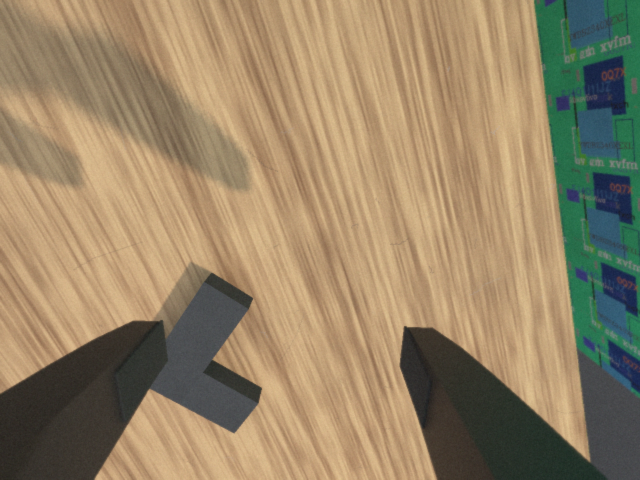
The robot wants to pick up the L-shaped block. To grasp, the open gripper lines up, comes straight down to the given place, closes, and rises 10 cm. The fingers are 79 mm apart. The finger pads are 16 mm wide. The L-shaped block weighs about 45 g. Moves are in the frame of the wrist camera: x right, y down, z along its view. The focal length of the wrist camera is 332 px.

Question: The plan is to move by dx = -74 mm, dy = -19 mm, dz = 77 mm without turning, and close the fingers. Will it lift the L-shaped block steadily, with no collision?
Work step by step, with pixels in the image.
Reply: Open fingertips: [97, 265] and [237, 269]
Their height above the table: 9 mm
Way in: clear.
The fingers overlap it by 5 mm from their tips.
They only catch its edge, so the first finger pushes it aside.
Answer: No.
